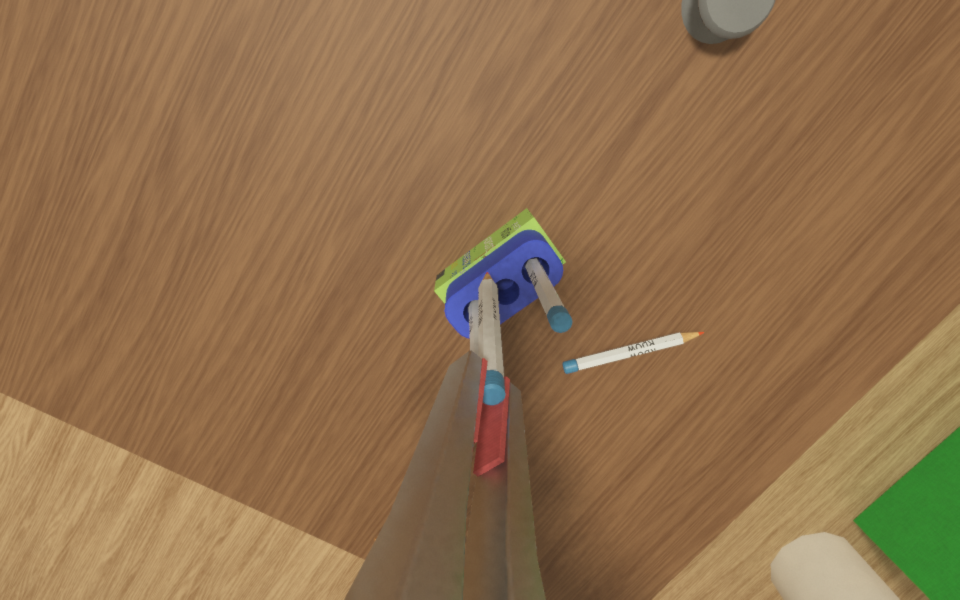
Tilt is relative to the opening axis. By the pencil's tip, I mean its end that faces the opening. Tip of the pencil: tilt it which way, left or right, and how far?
3° to the left
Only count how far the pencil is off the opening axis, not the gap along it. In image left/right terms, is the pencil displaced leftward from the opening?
Yes
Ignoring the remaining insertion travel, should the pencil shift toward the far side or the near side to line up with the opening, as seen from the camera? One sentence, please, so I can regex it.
It should shift toward the far side.
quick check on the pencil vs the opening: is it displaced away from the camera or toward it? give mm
toward the camera, 15.8 mm
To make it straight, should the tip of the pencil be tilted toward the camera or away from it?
The tip should be tilted 7° away from the camera.
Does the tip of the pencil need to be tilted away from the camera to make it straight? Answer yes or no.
yes
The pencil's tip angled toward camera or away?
toward
